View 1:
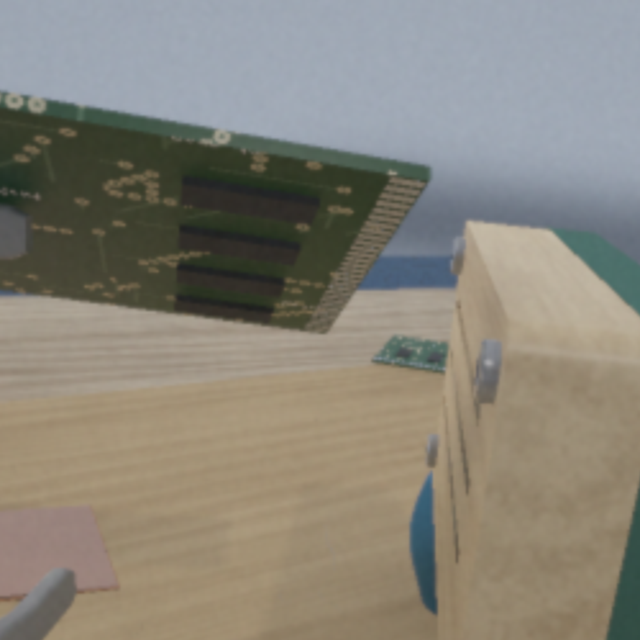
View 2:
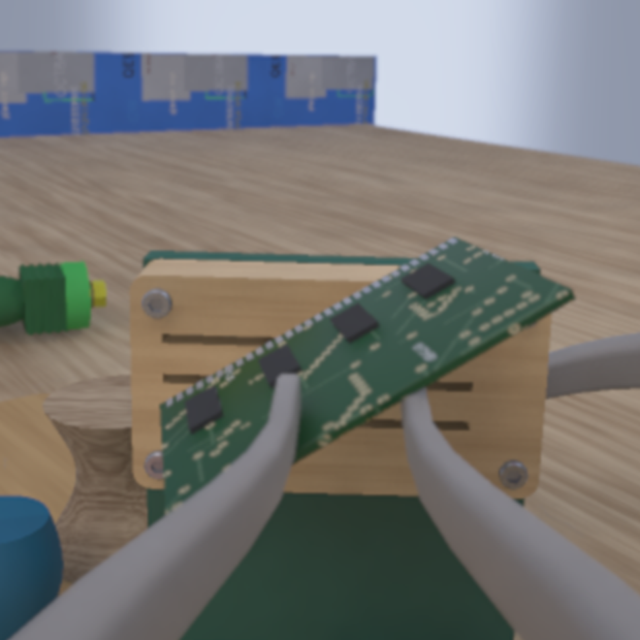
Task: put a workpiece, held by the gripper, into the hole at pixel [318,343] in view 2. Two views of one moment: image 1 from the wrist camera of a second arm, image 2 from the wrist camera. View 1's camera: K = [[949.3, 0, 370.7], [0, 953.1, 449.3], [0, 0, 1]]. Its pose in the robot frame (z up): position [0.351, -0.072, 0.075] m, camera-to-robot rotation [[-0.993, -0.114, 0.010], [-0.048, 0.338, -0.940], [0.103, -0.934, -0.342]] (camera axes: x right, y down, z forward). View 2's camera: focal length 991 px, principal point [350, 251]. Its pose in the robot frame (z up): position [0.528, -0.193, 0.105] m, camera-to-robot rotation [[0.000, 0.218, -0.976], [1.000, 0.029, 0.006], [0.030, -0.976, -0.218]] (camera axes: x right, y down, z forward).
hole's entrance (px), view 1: [465, 347]
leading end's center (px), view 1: [367, 270]
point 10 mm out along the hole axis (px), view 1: [391, 338]
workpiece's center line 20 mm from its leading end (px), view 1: [215, 247]
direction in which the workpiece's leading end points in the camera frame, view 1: [0.97, 0.11, 0.20]
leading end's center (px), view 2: [311, 322]
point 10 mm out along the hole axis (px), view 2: [317, 359]
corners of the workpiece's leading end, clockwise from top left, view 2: [164, 401], [449, 238], [453, 246], [168, 408]
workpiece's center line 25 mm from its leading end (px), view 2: [338, 357]
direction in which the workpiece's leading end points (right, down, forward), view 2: [-0.20, -0.15, 0.97]
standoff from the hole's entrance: 14.2 mm
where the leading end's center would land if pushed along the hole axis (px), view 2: [314, 301]
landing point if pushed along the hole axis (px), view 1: [474, 282]

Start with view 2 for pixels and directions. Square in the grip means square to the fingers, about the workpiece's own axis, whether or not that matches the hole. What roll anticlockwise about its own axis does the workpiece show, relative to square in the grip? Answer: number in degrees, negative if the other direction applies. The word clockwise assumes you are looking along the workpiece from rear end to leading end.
28

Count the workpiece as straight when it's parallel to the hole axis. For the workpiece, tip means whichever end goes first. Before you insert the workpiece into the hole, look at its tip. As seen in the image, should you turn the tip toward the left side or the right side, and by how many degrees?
The right side, 11 degrees

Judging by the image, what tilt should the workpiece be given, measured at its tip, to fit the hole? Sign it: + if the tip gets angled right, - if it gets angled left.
11°

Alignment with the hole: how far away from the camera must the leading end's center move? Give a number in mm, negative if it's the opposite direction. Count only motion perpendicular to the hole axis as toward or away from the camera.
8.4

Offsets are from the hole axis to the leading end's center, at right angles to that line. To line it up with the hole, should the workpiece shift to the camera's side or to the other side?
the other side

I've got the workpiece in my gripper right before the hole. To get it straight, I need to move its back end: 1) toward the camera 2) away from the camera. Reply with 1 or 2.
2

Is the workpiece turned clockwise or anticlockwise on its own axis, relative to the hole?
anticlockwise

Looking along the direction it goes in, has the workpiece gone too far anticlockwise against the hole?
Yes

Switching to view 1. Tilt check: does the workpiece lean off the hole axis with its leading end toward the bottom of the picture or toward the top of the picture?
down

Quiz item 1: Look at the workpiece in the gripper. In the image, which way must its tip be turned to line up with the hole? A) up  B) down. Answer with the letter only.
A
